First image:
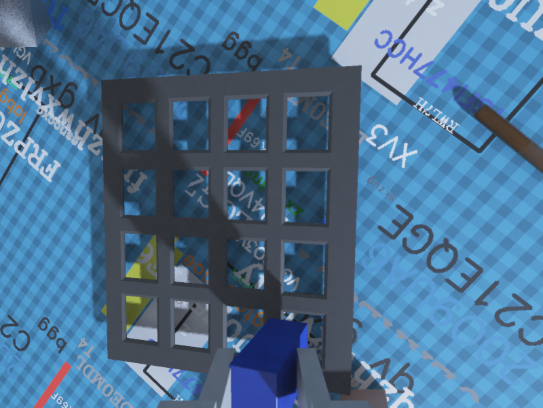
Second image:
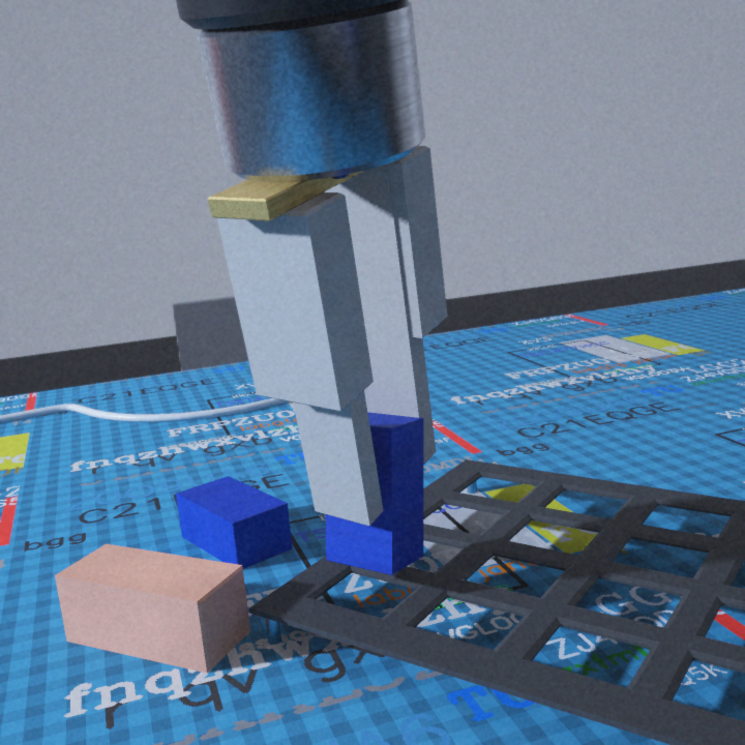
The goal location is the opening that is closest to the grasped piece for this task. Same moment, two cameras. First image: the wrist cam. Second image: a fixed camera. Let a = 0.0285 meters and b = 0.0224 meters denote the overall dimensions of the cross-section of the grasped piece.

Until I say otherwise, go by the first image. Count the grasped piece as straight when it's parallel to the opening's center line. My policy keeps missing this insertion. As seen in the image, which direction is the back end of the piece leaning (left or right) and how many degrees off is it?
Left, 7 degrees
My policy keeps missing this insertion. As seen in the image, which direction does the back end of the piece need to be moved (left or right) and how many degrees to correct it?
Right, 7 degrees
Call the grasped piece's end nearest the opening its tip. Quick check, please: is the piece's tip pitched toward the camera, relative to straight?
Yes
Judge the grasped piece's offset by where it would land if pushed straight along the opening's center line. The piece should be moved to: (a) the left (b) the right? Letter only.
b
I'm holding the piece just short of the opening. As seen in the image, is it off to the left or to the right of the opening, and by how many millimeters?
To the left, 6.4 mm
